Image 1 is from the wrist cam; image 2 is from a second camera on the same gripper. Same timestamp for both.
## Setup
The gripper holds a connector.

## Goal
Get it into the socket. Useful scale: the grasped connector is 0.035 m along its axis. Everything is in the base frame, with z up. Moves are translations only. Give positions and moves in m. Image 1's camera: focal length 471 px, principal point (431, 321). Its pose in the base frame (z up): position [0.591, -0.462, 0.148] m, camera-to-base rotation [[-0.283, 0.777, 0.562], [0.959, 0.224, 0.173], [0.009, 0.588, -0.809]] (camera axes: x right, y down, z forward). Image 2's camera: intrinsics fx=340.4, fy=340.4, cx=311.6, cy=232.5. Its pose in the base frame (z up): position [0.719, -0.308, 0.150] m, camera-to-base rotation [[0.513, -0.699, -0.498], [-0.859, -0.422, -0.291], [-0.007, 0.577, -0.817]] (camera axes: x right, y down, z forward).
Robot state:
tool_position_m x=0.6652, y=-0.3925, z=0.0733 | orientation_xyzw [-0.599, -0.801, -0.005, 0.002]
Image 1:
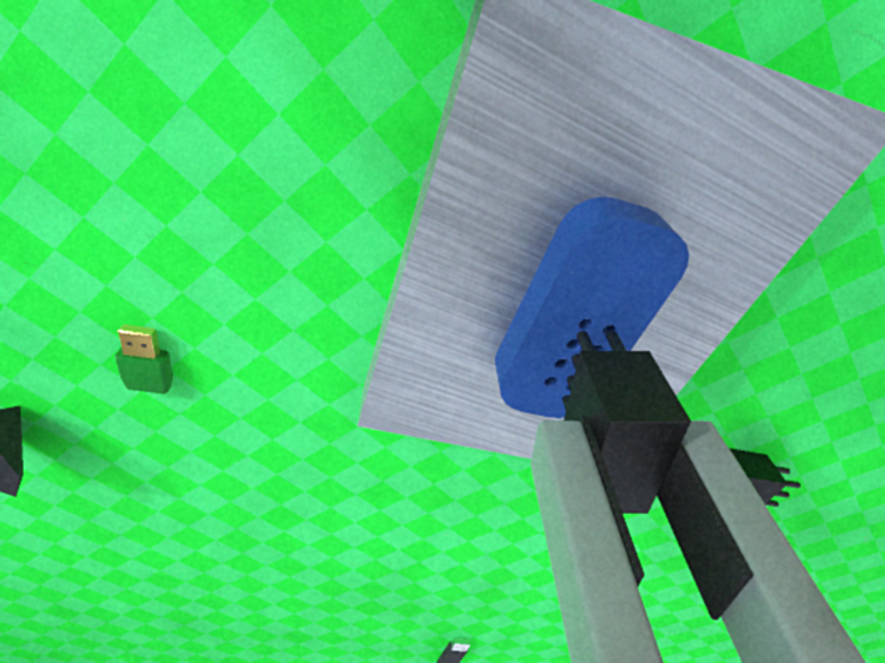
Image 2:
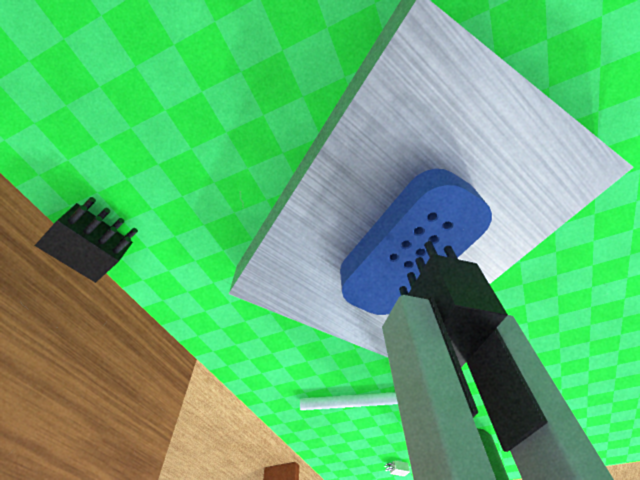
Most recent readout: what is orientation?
[-0.599, -0.801, -0.005, 0.002]

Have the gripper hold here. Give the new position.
x=0.6652, y=-0.3925, z=0.0733

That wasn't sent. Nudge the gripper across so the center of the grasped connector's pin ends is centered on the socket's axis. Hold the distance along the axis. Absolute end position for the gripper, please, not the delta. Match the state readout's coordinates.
x=0.6699, y=-0.3898, z=0.0733
